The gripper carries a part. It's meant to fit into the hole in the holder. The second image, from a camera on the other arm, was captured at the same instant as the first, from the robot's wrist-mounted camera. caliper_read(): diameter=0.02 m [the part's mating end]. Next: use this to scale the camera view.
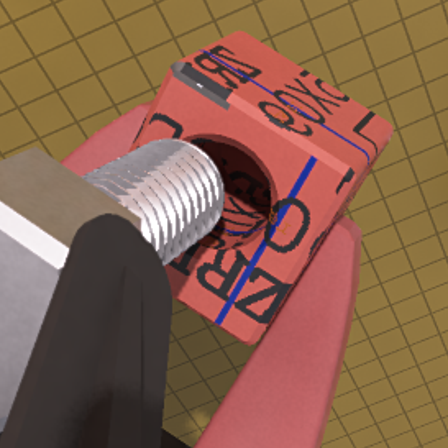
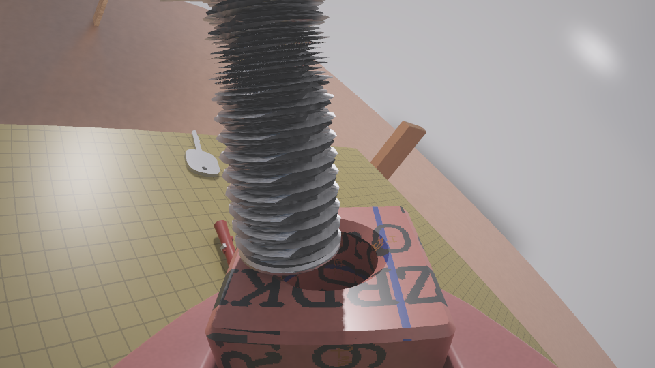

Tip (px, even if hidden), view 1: (176, 189)
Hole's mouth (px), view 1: (213, 200)
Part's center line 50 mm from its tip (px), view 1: (33, 277)
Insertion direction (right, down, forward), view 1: [0.30, -0.35, 0.89]
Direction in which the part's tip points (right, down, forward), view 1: [0.33, -0.30, 0.90]
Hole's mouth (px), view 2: (324, 249)
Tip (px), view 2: (289, 246)
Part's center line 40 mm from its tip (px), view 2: (266, 22)
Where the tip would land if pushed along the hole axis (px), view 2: (290, 253)
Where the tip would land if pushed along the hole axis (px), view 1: (179, 187)
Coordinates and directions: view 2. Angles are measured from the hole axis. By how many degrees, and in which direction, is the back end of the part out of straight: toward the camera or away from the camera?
2°, away from the camera
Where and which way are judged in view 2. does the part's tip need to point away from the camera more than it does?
yes
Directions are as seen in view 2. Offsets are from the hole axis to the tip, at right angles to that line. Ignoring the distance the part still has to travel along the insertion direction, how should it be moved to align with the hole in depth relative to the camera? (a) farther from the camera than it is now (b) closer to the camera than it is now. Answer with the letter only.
a
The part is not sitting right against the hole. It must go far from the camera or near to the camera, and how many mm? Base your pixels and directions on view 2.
Far from the camera, by 1.0 mm.
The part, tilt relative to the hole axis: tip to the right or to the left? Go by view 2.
Right
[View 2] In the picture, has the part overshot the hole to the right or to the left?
It has overshot to the left.
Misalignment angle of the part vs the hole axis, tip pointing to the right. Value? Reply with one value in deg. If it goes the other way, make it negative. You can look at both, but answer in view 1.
2
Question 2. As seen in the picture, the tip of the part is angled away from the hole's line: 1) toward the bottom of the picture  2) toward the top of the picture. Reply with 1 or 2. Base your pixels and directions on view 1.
1
